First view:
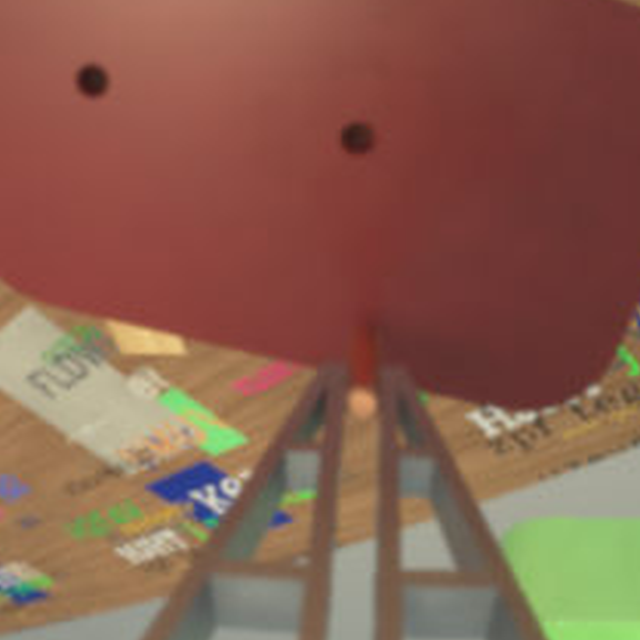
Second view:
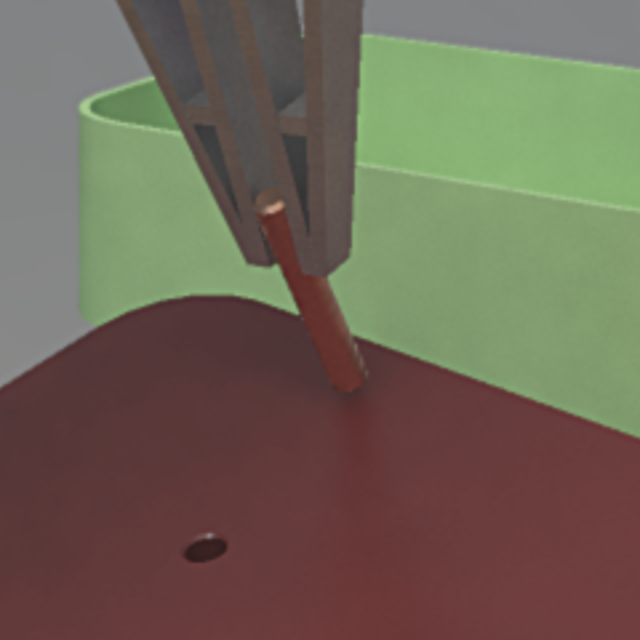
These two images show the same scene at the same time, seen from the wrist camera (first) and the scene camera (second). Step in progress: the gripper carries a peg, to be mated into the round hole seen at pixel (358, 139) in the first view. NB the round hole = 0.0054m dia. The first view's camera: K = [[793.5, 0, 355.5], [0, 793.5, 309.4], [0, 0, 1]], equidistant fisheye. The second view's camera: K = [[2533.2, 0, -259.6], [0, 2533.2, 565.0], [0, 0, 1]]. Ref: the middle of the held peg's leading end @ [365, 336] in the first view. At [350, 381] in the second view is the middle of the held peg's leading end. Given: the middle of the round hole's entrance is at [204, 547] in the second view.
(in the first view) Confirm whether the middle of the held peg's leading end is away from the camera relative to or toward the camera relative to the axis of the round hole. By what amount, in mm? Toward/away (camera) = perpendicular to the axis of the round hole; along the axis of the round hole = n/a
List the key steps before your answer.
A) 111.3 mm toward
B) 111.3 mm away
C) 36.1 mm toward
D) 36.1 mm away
The first view: tip at [365, 336], round hole at [358, 139]
The second view: tip at [350, 381], round hole at [204, 547]
Let g be the gap along the axis, d the offset away from the first view's camera, and s the offset to the right in the first view
s ≈ 3.5 mm
In the first view it looks 34.9 mm out along the axis: 0.27 g + 0.96 d - 0.05 s = 34.9
In the second view it looks 16.4 mm out along the axis: 0.83 g + 0.38 d + 0.41 s = 16.4
Solving: g = 1.5 mm, d = 36.1 mm
Answer: D
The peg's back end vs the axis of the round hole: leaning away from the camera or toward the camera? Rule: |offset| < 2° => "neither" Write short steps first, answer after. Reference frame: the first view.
Tip at [365, 336]
30 mm back along its center line: [362, 398]
If it were straight, that would be at [360, 436]
The difference has a component of 35.3 px toward the camera
At about 5.5 px/mm, that's 35.3 / 5.5 = 6.4 mm
Its back end leans asin(6.4 / 30) = 12° that way, so its tip points away from the camera
Answer: toward
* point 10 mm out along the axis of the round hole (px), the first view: [356, 157]
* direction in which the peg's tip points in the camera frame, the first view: [0.03, -0.27, 0.96]
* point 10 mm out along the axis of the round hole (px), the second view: [187, 483]
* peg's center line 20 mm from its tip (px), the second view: [303, 271]
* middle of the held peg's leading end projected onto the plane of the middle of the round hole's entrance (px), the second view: [353, 392]
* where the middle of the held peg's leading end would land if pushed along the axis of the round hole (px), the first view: [365, 331]
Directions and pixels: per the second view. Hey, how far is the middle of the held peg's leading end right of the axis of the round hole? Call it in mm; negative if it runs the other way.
22.9
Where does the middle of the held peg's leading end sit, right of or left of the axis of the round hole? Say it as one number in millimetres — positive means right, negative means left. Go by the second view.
22.9
